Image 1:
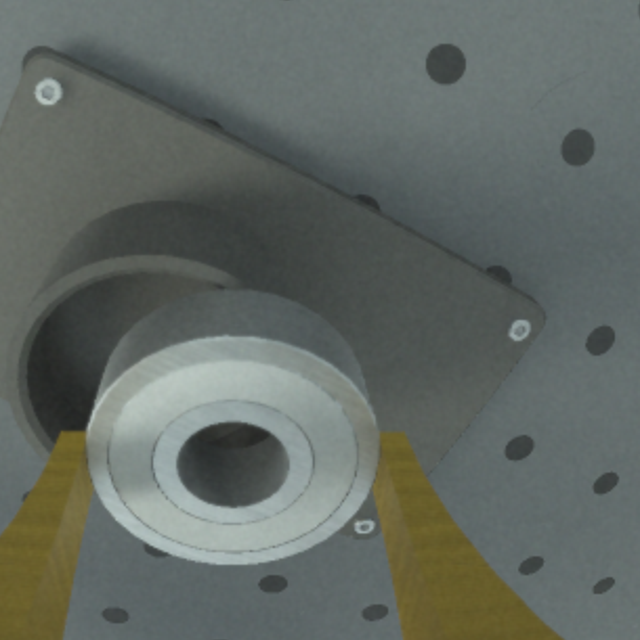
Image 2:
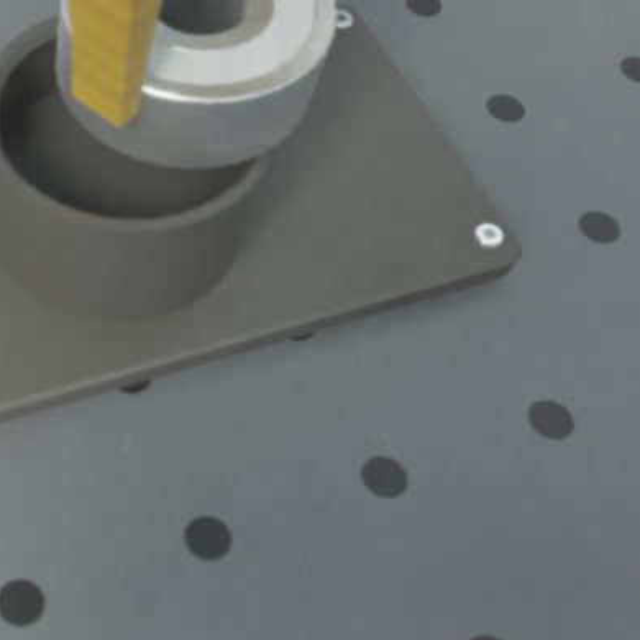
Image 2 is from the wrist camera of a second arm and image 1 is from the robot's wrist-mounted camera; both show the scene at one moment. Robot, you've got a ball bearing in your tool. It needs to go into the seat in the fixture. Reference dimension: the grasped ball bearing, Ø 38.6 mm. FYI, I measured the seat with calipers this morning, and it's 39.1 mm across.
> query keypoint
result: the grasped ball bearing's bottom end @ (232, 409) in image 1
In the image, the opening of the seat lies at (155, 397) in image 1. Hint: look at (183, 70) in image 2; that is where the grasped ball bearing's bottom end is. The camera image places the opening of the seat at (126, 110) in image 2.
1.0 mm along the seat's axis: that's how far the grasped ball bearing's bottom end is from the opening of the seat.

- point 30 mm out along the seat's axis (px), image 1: (130, 546)
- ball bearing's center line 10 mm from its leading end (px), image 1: (232, 452)
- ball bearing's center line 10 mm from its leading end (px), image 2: (194, 16)
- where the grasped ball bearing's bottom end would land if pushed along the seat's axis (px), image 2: (182, 75)
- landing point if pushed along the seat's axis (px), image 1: (232, 405)
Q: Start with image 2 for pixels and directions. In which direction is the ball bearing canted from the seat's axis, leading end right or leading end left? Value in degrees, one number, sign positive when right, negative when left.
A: 0
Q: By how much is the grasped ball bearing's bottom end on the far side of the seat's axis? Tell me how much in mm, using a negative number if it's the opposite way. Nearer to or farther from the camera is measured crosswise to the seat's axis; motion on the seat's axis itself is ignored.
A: 8.8
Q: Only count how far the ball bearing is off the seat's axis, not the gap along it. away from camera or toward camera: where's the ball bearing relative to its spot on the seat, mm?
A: away from camera, 8.8 mm
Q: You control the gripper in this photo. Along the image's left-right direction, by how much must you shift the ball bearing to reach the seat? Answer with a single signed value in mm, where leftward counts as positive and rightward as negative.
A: +7.2 mm
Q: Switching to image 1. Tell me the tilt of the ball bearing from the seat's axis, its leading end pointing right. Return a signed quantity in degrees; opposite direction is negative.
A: 0
